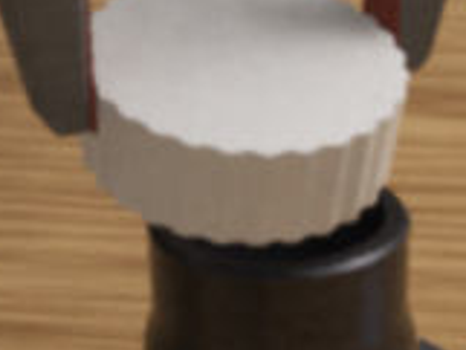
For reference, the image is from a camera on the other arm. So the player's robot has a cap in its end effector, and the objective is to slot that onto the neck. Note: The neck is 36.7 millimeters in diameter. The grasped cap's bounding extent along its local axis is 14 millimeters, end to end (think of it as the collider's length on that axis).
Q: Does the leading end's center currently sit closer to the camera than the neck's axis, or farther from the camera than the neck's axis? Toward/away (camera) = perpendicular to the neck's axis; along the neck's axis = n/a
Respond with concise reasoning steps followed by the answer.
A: Leading end at (234, 141), neck at (278, 212)
Gap along the axis ≈ 12.0 mm
Pushed straight on, it lands at (236, 223)
Its miss has a component of 10.6 px closer to the camera
Scale that way ≈ 3.11 px/mm
Offset = 10.6 / 3.11 = 3.4 mm
Answer: Closer
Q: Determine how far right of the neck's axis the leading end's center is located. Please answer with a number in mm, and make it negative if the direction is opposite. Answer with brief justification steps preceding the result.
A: Leading end at (234, 141), neck at (278, 212)
Gap along the axis ≈ 12.0 mm
Pushed straight on, it lands at (236, 223)
Its miss has a component of 41.6 px left
Scale that way ≈ 7.27 px/mm
Offset = 41.6 / 7.27 = 5.7 mm
Answer: -5.7
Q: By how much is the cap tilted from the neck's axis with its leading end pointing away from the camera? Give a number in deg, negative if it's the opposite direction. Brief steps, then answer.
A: If it were straight, the cap would be seen about 68° from end-on
It's seen about 54° from end-on
Its back end leans 68 - 54 = 14° closer to the camera, so its leading end points farther from the camera
Answer: 14
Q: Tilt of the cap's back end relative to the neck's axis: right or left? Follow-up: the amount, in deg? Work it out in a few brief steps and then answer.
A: Leading end at (234, 141)
10 mm back along its center line: (242, 79)
If it were straight, that would be at (232, 70)
The difference has a component of 9.3 px right
At about 7.77 px/mm, that's 9.3 / 7.77 = 1.2 mm
Its back end leans asin(1.2 / 10) = 7° that way, so its leading end points left
Answer: 7° right
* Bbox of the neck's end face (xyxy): [151, 163, 405, 270]
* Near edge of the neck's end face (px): (281, 271)
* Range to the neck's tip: 18.5 cm
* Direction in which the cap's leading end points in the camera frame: [-0.09, 0.76, 0.64]
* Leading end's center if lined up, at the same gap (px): (277, 131)
